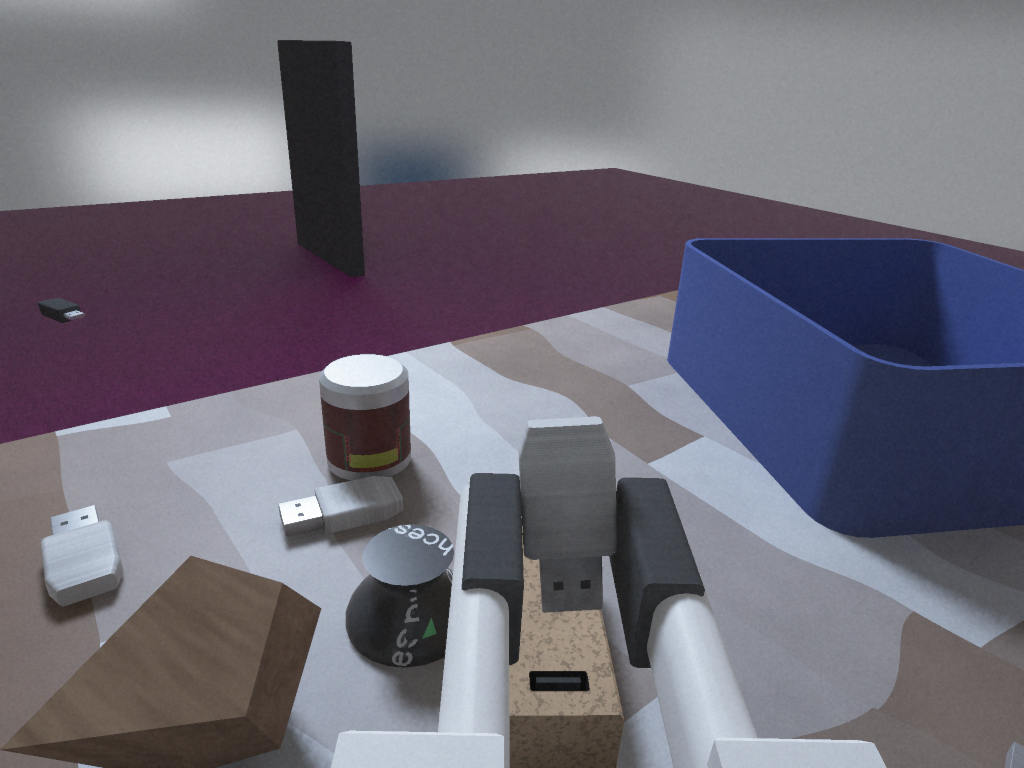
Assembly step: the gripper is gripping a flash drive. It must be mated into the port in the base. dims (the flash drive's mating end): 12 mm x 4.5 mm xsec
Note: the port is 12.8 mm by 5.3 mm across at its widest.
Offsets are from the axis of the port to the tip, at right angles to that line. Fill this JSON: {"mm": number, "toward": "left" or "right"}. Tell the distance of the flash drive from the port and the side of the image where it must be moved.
{"mm": 1, "toward": "left"}

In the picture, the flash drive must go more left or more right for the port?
More left

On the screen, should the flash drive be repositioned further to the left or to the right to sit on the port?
It should be repositioned further to the left.

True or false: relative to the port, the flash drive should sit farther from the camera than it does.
True

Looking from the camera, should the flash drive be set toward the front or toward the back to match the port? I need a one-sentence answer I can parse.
It should be set toward the back.

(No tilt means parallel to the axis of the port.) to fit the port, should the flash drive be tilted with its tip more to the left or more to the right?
left

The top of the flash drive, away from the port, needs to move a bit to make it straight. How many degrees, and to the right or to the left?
8° to the right

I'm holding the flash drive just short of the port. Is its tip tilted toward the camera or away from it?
Toward the camera.
